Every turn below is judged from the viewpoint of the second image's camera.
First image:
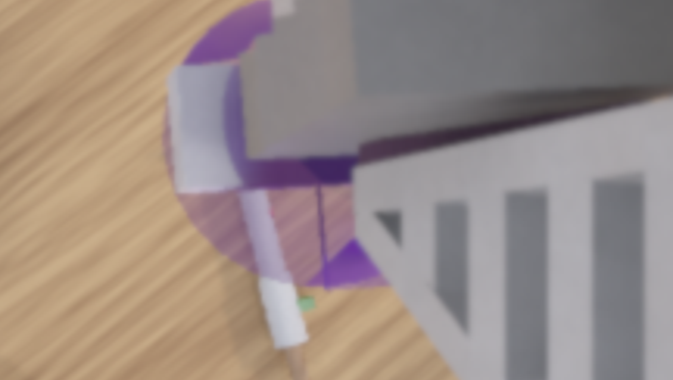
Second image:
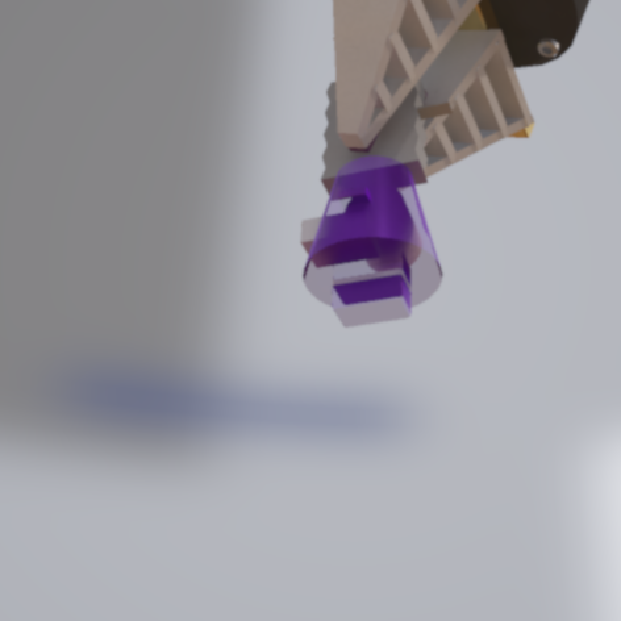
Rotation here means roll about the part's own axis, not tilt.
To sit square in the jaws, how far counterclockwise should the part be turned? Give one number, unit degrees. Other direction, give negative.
4.6

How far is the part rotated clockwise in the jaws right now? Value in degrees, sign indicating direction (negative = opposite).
4.6

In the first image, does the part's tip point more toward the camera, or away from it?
Away

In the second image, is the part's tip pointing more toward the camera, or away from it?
Toward
